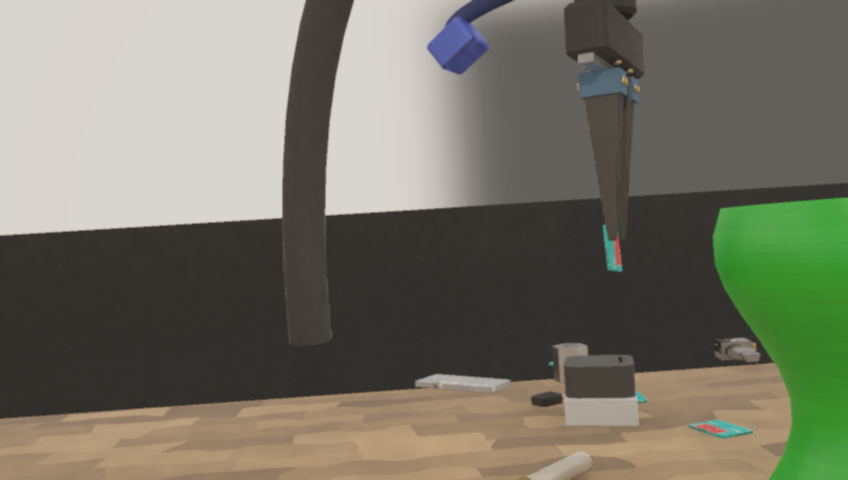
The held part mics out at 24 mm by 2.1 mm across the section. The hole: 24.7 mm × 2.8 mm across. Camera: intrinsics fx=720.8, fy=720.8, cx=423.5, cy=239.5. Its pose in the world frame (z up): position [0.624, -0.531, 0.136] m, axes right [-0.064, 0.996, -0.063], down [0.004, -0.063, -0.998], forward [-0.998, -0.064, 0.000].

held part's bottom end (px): (614, 270)
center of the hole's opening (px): (620, 359)
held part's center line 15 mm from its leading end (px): (612, 250)
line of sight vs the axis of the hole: 80 degrees
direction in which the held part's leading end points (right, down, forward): [0.07, 0.99, -0.14]
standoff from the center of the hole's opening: 63.9 mm
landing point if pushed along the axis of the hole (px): (620, 360)
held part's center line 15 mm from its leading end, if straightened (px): (613, 249)
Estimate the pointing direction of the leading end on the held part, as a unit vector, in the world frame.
[0.14, 0.01, -0.99]
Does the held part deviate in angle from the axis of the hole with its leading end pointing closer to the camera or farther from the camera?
closer
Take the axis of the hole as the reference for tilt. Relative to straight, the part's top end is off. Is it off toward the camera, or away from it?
away
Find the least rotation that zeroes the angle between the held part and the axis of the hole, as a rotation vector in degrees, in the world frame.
[-1, 8, 0]
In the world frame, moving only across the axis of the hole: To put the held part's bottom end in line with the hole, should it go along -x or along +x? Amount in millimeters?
Unclear from this view: somewhere between 12.0 mm -x and 0.0 mm. I'd look again from closer, or from another side.
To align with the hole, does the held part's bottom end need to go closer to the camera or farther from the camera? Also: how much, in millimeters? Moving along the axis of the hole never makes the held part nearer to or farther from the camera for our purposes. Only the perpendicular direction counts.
Hard to tell from this view: probably between 2.0 mm closer and 15.0 mm farther. I'd look again from closer, or from another side.
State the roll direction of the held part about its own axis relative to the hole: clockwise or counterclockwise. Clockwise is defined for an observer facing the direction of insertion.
clockwise
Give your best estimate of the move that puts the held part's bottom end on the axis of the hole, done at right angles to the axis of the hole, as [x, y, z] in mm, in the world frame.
[-4.5, 0.7, 0.0]
